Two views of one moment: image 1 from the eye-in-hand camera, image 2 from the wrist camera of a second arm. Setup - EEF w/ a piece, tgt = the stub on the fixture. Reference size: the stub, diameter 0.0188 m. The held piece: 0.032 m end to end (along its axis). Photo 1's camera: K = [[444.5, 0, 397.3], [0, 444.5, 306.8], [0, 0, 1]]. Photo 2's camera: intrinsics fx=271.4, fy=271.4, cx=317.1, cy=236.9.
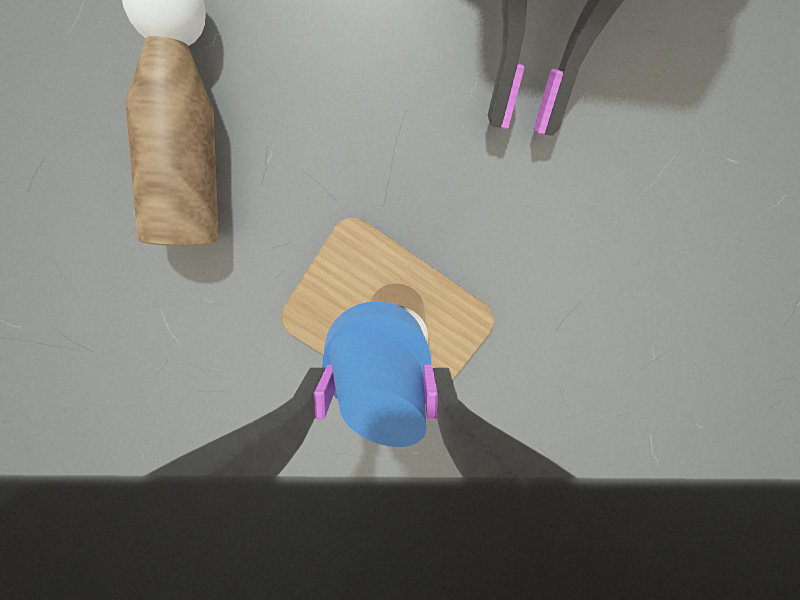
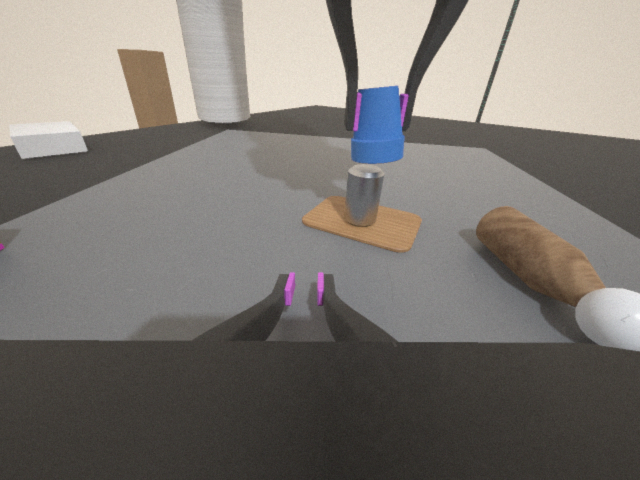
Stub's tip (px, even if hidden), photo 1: [393, 340]
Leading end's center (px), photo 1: [375, 348]
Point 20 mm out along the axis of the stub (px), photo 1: [390, 370]
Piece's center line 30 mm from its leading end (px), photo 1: [383, 413]
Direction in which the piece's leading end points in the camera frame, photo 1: [-0.10, -0.33, 0.94]
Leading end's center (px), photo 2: [376, 157]
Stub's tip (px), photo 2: [366, 168]
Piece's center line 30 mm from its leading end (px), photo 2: [377, 91]
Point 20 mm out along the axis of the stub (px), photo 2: [372, 127]
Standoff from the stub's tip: 5.5 mm
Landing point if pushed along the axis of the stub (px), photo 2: [375, 168]
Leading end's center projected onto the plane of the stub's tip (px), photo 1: [376, 341]
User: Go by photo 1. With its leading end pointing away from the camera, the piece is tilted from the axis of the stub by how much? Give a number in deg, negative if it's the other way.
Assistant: -3.1
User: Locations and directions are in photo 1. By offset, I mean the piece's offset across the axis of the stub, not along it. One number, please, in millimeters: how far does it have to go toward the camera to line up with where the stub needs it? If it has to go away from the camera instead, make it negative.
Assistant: +0.9 mm
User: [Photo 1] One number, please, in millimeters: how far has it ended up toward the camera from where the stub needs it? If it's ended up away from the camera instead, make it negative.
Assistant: -0.9 mm
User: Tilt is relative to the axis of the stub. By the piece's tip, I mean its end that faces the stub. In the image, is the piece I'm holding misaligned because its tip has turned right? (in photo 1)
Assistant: No
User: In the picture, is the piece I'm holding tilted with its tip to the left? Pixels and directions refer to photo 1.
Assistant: Yes
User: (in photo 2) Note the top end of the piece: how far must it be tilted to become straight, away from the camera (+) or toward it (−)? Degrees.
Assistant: -1.6°
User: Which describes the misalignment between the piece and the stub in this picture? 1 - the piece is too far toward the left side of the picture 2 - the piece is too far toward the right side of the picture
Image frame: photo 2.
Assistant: 2
